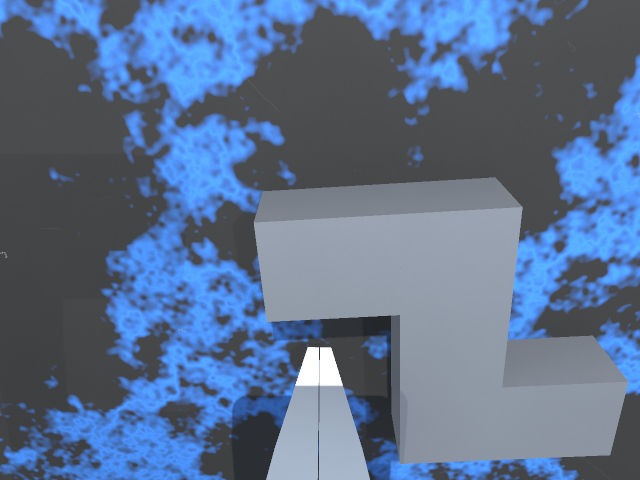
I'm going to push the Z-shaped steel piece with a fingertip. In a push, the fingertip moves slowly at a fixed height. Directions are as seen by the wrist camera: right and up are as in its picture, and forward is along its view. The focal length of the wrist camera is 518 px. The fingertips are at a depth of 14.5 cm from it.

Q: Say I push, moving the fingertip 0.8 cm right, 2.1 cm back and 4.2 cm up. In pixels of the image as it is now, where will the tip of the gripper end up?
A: (351, 216)

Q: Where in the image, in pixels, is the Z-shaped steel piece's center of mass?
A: (444, 329)

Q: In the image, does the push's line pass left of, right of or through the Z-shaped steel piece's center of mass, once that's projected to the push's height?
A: Left of it

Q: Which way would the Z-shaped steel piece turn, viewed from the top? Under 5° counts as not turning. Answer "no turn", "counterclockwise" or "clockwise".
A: clockwise
